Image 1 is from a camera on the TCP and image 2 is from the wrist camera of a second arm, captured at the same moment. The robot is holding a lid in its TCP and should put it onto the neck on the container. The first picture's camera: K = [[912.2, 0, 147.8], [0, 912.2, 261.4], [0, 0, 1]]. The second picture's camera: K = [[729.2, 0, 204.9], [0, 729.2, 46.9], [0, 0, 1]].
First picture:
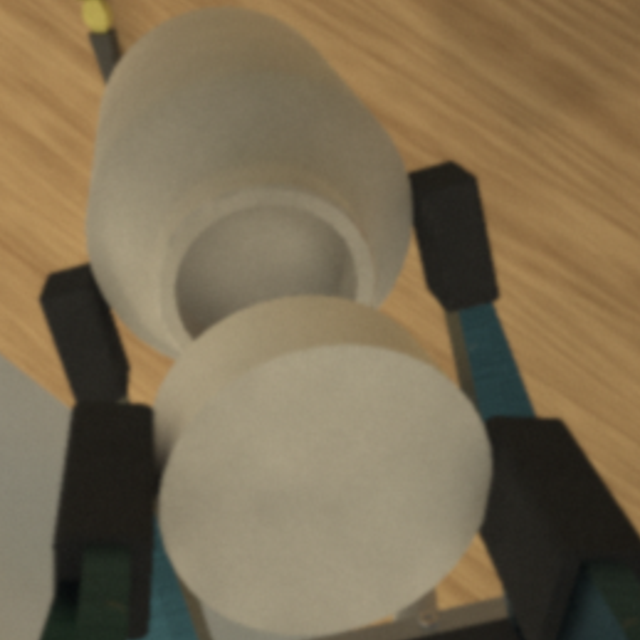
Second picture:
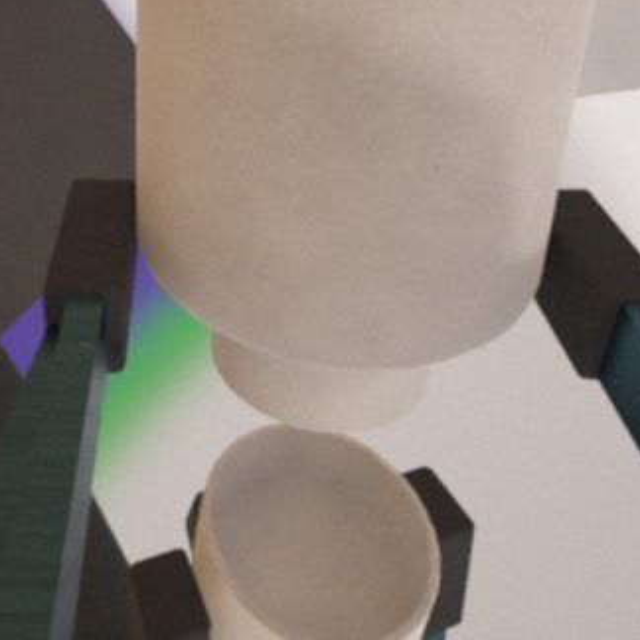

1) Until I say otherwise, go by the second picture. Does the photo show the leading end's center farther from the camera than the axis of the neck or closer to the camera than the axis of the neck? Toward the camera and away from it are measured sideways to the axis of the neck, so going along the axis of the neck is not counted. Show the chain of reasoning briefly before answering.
The second picture: leading end at [319, 521], neck at [318, 349]
The first picture: leading end at [296, 433], neck at [266, 290]
Let g be the gap along the axis, d the offset away from the second picture's camera, and s the offset to the right in the second picture
s ≈ 3.0 mm
In the second picture it looks 27.7 mm out along the axis: 0.77 g - 0.63 d + 0.01 s = 27.7
In the first picture it looks 20.2 mm out along the axis: 0.47 g - 0.86 d + 0.2 s = 20.2
Solving: g = 31.3 mm, d = -5.7 mm
So: Closer

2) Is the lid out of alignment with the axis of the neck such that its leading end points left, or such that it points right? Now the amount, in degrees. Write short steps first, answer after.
Leading end at [319, 521]
10 mm back along its center line: [309, 559]
If it were straight, that would be at [315, 563]
The difference has a component of 6.5 px left
At about 5.72 px/mm, that's 6.5 / 5.72 = 1.1 mm
Its rear end leans asin(1.1 / 10) = 6° that way, so its leading end points right
So: Right, 6°

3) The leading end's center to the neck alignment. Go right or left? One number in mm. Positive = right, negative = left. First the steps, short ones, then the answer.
Leading end at [319, 521], neck at [318, 349]
Gap along the axis ≈ 30.7 mm
Pushed straight on, it lands at [333, 378]
Its miss has a component of 18.6 px right
Scale that way ≈ 6.11 px/mm
Offset = 18.6 / 6.11 = 3.0 mm
So: -3.0

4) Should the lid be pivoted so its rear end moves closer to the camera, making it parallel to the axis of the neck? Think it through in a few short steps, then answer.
Leading end at [319, 521]
10 mm back along its center line: [309, 559]
If it were straight, that would be at [315, 563]
The difference has a component of 1.7 px farther from the camera
At about 5.25 px/mm, that's 1.7 / 5.25 = 0.3 mm
Its rear end leans asin(0.3 / 10) = 2° that way, so its leading end points closer to the camera
So: Yes
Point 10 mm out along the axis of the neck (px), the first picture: [274, 318]
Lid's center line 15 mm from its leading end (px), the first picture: [326, 496]
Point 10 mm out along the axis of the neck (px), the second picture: [313, 396]
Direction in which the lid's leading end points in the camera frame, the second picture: [0.13, -0.93, -0.35]
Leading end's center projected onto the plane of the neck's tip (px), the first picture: [267, 326]

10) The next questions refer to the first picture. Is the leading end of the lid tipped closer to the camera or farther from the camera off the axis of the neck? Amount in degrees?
Farther, 3°
